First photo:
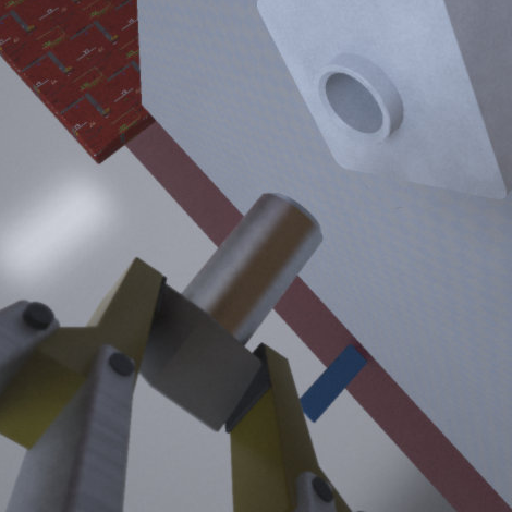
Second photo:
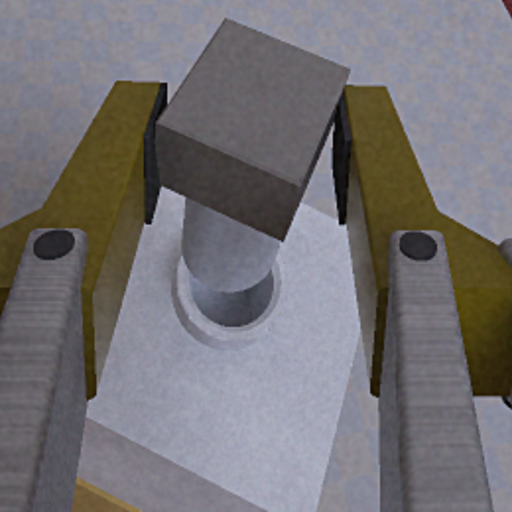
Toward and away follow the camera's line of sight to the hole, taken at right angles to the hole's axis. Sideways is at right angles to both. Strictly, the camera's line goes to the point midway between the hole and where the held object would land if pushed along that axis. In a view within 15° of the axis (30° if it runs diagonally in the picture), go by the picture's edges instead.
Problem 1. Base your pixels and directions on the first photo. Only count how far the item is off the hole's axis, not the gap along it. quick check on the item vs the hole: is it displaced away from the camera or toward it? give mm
toward the camera, 9.0 mm
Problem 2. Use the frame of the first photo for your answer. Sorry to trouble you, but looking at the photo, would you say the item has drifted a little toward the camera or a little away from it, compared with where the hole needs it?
toward
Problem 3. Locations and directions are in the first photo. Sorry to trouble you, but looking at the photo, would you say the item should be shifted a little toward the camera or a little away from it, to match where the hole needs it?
away
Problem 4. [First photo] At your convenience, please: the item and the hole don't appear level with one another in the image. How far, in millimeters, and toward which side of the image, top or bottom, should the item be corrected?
Toward the top, 12.4 mm
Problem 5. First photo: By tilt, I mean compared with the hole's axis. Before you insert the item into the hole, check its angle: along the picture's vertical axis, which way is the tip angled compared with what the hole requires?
Up
